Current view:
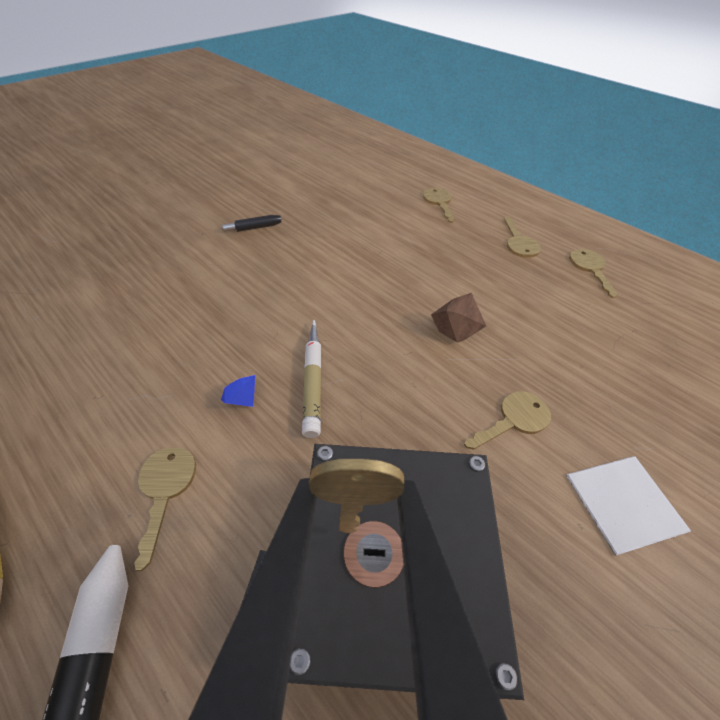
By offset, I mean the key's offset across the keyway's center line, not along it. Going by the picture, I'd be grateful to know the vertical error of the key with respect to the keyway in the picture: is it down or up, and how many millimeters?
Up, 6 mm
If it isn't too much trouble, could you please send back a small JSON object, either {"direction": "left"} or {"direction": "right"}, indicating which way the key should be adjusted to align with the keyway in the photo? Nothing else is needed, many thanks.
{"direction": "right"}
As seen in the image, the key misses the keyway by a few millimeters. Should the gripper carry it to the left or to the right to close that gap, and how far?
To the right, 9 mm
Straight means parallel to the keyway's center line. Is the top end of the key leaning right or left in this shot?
Right.
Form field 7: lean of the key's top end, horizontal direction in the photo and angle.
Right, 2°
